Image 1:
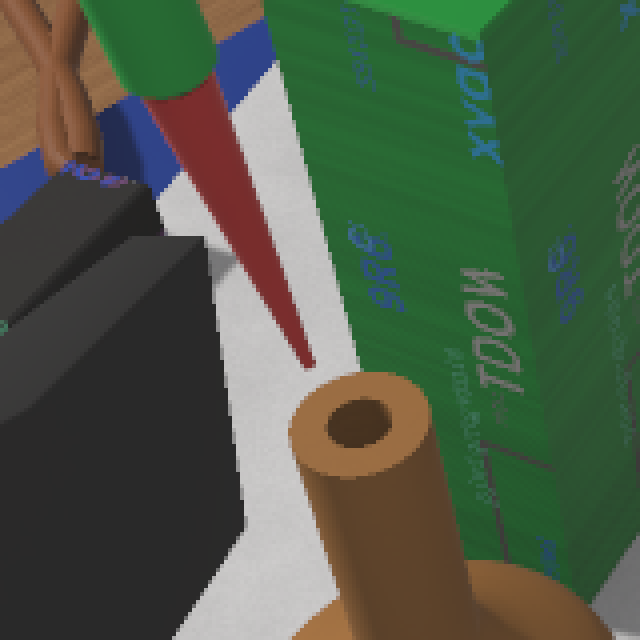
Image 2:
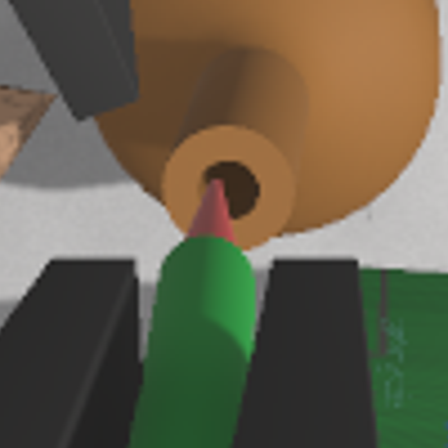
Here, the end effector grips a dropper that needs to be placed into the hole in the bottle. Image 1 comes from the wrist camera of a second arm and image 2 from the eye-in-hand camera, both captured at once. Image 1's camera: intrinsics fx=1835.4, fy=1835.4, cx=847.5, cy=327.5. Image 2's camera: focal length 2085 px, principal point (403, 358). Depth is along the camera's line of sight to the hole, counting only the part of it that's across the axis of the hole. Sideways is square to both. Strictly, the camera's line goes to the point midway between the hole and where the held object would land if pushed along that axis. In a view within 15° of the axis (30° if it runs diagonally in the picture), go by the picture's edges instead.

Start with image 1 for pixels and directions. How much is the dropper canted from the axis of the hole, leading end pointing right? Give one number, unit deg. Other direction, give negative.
6

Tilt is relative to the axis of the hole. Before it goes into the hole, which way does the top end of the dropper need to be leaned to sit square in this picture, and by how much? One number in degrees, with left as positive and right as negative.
-6°

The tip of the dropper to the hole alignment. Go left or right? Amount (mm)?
right, 2.7 mm

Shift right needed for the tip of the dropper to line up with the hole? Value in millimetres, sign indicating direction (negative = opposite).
2.7

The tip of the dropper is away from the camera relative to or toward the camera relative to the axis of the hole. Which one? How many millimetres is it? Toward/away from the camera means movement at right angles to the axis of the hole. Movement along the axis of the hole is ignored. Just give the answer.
toward, 3.1 mm

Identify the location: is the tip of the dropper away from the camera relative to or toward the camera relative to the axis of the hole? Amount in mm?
toward, 3.1 mm
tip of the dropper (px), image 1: (309, 364)
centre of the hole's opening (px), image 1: (359, 423)
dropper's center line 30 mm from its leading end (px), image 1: (182, 94)
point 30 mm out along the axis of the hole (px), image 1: (289, 171)
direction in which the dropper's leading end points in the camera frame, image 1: [0.08, 0.65, 0.75]
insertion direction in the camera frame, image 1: [-0.01, 0.69, 0.72]
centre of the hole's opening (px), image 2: (228, 190)
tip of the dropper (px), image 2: (215, 185)
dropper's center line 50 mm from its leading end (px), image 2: (200, 350)
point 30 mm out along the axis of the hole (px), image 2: (199, 297)
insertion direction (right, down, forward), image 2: [0.00, -0.37, 0.93]
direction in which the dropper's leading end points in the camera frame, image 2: [-0.07, -0.29, 0.95]
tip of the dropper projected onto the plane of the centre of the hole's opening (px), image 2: (225, 148)
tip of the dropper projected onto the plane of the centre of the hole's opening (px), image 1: (336, 456)
